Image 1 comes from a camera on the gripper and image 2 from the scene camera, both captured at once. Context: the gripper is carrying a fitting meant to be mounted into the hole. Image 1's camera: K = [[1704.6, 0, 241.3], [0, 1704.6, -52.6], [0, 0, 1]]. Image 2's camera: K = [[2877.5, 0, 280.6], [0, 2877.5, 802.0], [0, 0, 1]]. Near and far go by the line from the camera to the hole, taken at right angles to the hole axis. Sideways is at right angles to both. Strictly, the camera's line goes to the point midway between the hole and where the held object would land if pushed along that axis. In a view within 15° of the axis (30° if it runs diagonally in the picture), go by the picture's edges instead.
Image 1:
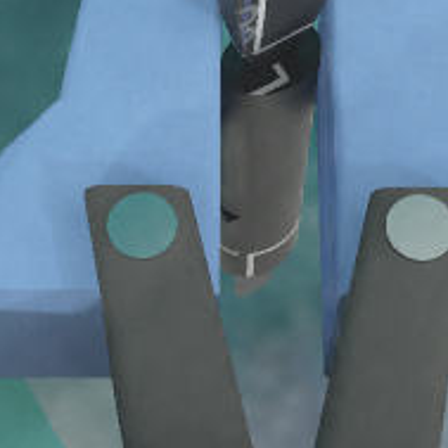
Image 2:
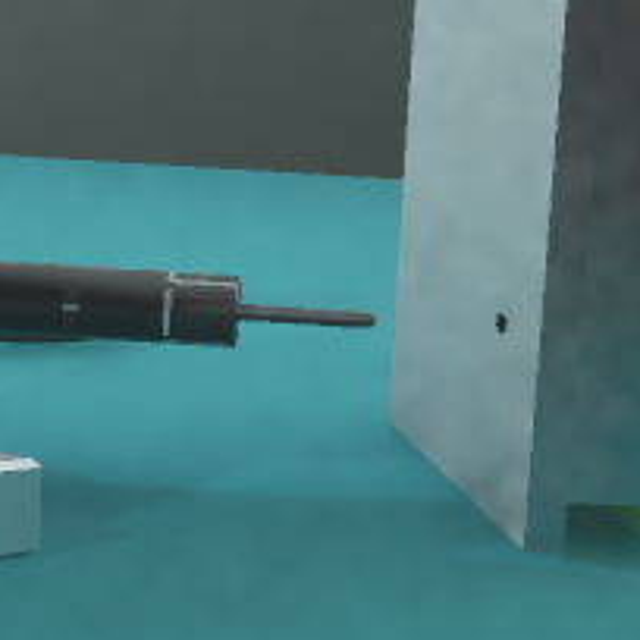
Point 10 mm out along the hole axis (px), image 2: (381, 318)
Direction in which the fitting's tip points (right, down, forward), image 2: [1.00, 0.07, -0.04]
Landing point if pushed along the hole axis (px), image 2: (483, 325)
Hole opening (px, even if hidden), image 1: (201, 364)
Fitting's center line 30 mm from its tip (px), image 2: (24, 298)
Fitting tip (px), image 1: (252, 287)
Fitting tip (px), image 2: (376, 320)
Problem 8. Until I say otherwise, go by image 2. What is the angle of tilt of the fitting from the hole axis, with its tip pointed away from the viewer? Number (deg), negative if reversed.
-9
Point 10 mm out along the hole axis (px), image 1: (187, 341)
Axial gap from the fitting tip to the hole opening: 9 mm
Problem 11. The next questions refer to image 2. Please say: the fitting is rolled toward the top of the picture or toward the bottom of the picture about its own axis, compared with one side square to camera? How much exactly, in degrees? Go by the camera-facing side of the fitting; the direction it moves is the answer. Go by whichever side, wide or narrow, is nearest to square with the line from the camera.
Hard to tell from this view: probably between 0 deg and 30 deg down. A closer look or another angle would help.
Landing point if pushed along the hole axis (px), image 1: (262, 311)
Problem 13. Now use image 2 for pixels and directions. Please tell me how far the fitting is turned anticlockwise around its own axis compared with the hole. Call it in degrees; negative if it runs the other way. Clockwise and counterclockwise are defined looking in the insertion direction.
-2
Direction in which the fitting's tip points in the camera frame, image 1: [-0.02, 0.53, 0.85]
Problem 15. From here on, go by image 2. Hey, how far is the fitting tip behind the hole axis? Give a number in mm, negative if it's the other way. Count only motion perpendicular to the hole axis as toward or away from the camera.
8
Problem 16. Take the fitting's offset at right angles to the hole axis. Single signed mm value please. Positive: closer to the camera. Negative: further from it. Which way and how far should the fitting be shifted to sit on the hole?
8
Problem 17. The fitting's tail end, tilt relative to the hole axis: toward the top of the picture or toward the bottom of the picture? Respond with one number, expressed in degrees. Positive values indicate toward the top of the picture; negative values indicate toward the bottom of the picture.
1
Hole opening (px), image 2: (501, 323)
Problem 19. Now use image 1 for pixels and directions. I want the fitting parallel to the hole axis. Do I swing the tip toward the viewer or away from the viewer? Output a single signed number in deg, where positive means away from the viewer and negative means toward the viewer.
1
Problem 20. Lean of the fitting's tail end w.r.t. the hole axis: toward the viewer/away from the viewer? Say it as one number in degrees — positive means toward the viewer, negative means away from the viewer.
-1
